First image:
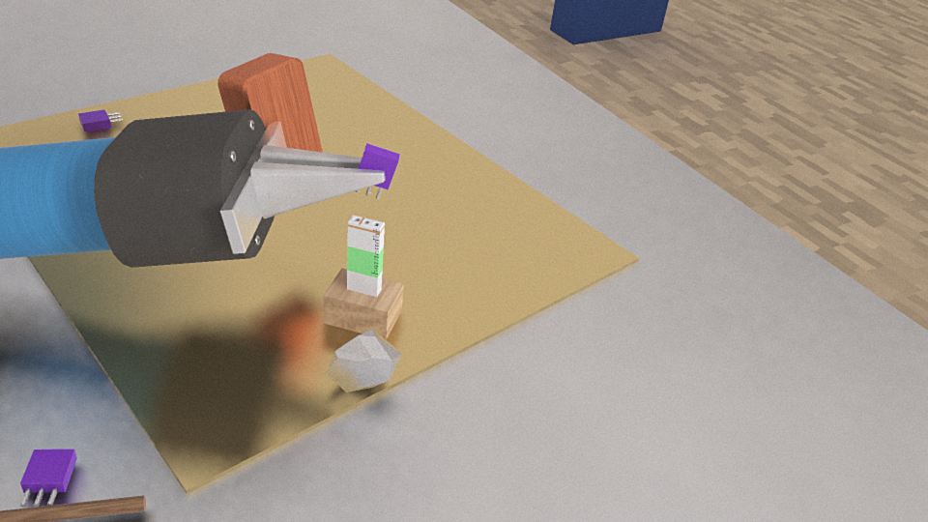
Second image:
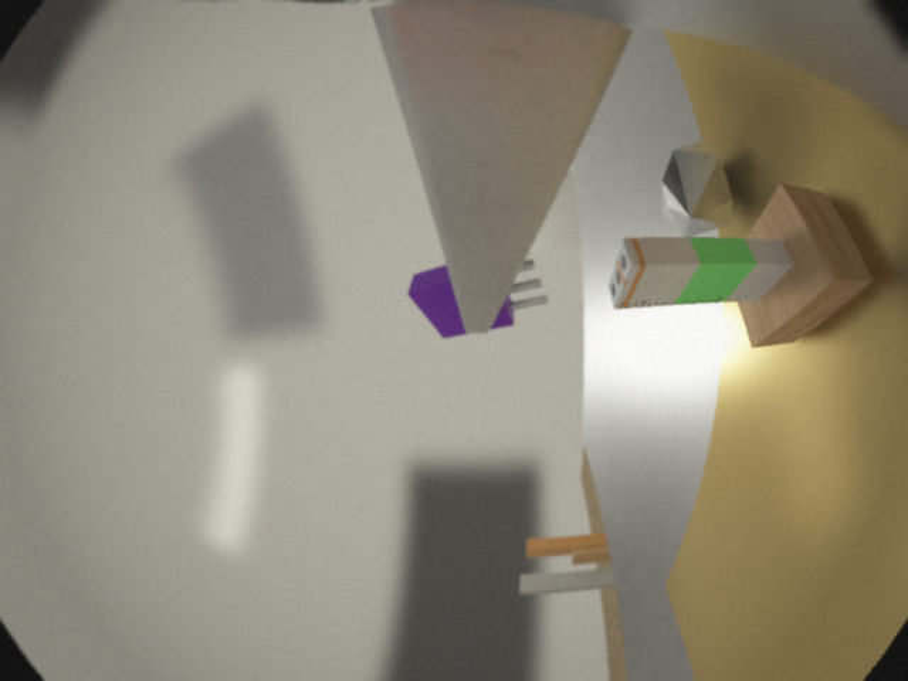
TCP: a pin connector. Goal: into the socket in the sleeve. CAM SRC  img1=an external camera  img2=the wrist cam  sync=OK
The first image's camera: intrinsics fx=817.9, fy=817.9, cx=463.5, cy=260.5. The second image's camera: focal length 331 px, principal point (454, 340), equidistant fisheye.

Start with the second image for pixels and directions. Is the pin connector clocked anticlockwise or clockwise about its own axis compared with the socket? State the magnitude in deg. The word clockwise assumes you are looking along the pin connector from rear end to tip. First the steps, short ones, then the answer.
Across its tip, its midline runs from (533, 260) to (548, 301)
Matched to the socket, that would run from (533, 265) to (548, 295)
So it's rolled about 14° anticlockwise
Final answer: 14 degrees anticlockwise
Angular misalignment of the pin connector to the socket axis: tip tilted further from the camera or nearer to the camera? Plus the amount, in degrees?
13 degrees nearer
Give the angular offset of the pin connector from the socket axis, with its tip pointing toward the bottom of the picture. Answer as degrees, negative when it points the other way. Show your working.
Tip at (541, 281)
20 mm back along its center line: (452, 302)
If it were straight, that would be at (443, 291)
The difference has a component of 12.1 px toward the bottom of the picture
At about 4.68 px/mm, that's 12.1 / 4.68 = 2.6 mm
Its rear end leans asin(2.6 / 20) = 7° that way, so its tip points toward the top of the picture
Final answer: -7
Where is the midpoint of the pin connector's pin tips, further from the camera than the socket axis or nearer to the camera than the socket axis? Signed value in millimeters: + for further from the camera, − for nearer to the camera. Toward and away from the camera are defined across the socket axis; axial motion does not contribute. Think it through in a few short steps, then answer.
The second image: tip at (541, 281), socket at (617, 276)
The first image: tip at (367, 194), socket at (366, 221)
Let g be the gap along the axis, d the offset away from the second image's camera, and s the offset downward in the second image
s ≈ 0.0 mm
In the second image it looks 15.4 mm out along the axis: 0.95 g + 0.31 d = 15.4
In the first image it looks 13.1 mm out along the axis: 0.82 g - 0.45 d + 0.35 s = 13.1
Solving: g = 16.1 mm, d = 0.3 mm
Final answer: 0.3
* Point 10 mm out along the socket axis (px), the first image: (366, 204)
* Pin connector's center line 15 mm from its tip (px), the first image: (376, 170)
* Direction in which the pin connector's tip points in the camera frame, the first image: [-0.34, 0.70, 0.63]
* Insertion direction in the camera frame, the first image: [-0.10, 0.80, 0.60]
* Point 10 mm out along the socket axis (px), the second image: (571, 279)
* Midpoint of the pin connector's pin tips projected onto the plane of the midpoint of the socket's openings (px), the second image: (617, 276)
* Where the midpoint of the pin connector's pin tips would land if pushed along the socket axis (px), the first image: (366, 222)
